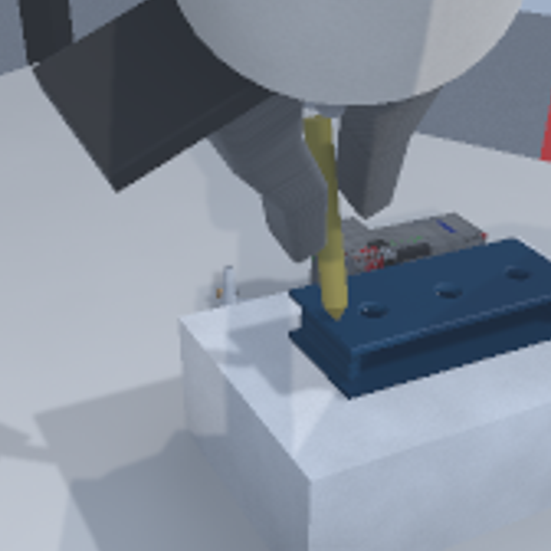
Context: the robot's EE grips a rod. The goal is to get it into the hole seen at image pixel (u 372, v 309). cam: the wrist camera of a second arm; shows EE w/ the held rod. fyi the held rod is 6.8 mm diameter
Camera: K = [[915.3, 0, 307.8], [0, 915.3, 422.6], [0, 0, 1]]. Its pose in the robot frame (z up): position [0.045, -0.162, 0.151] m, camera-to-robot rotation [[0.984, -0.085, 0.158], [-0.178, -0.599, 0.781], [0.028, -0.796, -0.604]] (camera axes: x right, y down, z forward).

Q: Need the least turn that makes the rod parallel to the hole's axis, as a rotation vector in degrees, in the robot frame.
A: [9, 6, 0]
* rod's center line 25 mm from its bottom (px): [327, 226]
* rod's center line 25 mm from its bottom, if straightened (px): [341, 230]
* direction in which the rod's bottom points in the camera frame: [0.11, 0.87, 0.48]
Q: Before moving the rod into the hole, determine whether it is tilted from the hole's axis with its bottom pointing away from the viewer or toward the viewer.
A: toward
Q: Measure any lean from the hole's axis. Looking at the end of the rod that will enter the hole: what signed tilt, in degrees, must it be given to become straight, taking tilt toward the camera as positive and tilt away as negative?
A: -7°
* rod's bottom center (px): [336, 318]
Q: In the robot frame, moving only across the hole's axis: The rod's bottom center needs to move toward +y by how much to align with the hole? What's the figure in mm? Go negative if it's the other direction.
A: 4
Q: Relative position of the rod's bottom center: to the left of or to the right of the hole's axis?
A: left
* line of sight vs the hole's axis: 60°
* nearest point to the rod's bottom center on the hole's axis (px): [372, 308]
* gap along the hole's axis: 0 mm
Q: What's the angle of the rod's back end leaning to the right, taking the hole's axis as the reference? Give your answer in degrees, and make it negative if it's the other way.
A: -8
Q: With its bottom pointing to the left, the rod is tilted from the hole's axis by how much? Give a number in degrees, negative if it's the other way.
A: -8
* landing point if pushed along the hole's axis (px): [336, 319]
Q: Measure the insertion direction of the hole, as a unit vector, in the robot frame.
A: [0.00, 0.00, -1.00]
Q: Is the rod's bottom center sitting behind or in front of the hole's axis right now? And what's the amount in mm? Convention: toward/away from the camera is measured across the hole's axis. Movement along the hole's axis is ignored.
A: 6 mm in front
